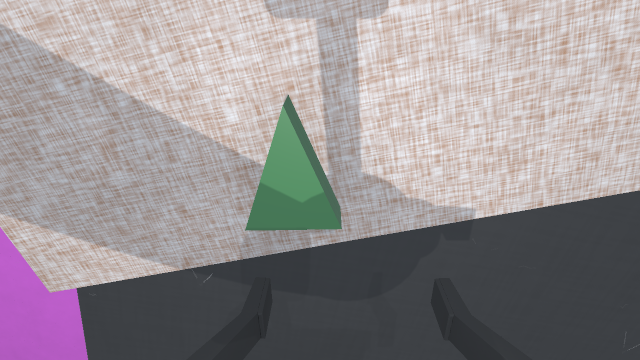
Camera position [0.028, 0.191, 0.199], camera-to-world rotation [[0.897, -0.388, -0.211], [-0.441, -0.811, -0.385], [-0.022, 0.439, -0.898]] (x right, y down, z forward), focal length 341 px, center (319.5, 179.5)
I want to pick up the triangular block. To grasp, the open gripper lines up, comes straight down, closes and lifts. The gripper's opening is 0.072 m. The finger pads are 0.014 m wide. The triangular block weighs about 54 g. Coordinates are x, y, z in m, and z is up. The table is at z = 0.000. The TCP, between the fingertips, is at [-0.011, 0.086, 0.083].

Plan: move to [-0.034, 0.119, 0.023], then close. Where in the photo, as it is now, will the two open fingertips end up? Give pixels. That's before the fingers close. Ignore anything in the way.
[225, 188] and [348, 188]

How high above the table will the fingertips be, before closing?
0.023 m

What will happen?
It's held firmly, and lifts cleanly.
